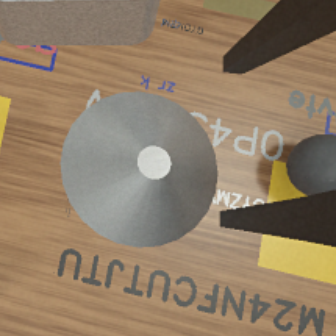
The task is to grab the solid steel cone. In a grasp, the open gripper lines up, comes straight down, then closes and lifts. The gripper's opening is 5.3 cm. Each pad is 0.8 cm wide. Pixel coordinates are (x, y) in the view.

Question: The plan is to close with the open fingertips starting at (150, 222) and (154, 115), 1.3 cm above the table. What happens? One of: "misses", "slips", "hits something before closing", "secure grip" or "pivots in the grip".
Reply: slips
